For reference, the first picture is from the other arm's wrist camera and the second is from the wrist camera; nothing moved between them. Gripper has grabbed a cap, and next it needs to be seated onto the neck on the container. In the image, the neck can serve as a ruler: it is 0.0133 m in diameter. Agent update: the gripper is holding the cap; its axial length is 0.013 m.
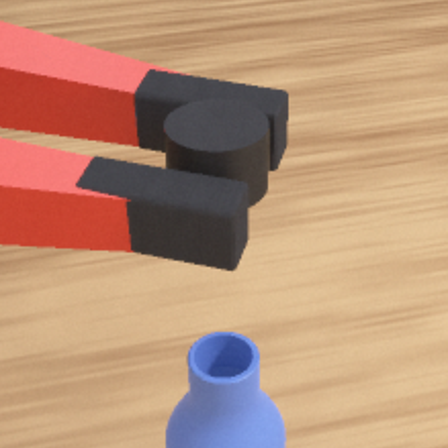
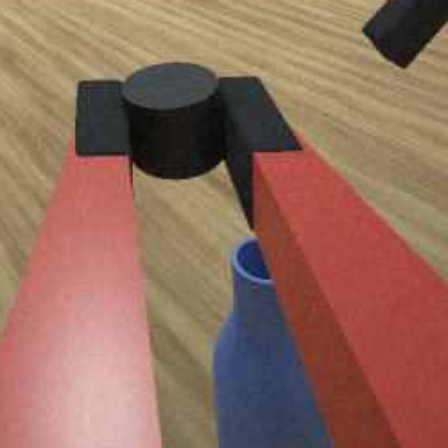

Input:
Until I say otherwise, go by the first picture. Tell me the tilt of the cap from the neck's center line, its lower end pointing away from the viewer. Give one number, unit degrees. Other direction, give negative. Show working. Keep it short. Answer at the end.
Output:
Lower end at (217, 186)
10 mm back along its center line: (216, 139)
If it were straight, that would be at (216, 141)
The difference has a component of 1.9 px away from the viewer
At about 3.21 px/mm, that's 1.9 / 3.21 = 0.6 mm
Its top leans asin(0.6 / 10) = 3° that way, so its lower end points toward the viewer
Answer: -3

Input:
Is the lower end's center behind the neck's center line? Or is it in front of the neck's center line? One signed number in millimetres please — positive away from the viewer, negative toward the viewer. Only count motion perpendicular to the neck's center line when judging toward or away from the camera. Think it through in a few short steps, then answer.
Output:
The first picture: lower end at (217, 186), neck at (223, 356)
The second picture: lower end at (178, 150), neck at (264, 259)
Let g be the gap along the axis, d the offset away from the first picture's camera, and s the offset to the right in the first picture
s ≈ -0.2 mm
In the first picture it looks 30.5 mm out along the axis: 0.69 g + 0.72 d = 30.5
In the second picture it looks 15.9 mm out along the axis: 0.8 g - 0.3 d + 0.51 s = 15.9
Solving: g = 26.4 mm, d = 17.1 mm
Answer: 17.1
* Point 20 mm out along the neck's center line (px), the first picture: (221, 275)
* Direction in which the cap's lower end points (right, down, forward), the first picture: [-0.02, 0.82, 0.57]
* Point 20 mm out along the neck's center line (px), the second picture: (257, 160)
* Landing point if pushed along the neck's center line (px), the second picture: (188, 286)
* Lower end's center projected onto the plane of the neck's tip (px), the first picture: (220, 293)
